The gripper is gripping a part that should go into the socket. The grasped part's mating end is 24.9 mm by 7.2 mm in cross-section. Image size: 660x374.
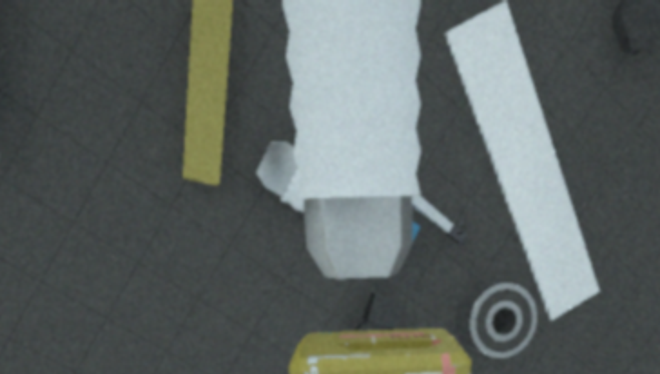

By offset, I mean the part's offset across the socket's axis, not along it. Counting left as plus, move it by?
-6.4 mm

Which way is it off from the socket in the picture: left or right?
Left

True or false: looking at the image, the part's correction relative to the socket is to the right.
True
